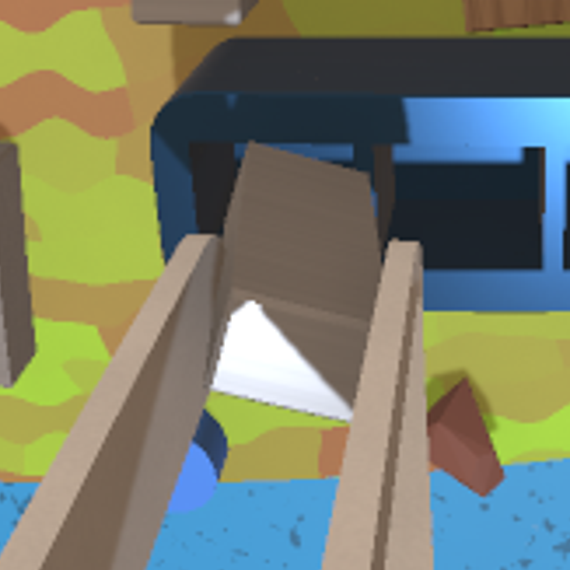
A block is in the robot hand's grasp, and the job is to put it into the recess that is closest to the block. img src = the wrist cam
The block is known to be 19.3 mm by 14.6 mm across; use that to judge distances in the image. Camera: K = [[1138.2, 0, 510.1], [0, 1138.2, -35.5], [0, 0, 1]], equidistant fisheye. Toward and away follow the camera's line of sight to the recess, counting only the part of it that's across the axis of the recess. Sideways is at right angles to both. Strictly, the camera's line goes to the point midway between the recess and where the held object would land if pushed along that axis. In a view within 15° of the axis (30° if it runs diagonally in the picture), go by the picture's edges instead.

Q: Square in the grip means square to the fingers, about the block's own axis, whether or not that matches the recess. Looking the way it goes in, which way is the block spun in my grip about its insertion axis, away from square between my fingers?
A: Clockwise

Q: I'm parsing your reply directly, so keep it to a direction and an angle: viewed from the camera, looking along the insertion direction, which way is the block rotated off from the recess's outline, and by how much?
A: clockwise 19°

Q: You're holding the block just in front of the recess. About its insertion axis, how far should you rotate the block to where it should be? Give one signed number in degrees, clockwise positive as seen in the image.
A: -19°

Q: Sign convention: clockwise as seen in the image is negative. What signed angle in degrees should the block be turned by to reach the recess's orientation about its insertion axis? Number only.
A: 19

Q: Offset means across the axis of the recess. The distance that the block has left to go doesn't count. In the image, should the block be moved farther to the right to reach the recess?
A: No

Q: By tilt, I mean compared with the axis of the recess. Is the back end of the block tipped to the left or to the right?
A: right

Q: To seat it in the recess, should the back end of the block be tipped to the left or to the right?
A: left

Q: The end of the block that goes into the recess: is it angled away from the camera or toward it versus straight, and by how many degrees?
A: Away from the camera, 5°

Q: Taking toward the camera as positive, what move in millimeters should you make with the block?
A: -4.3 mm
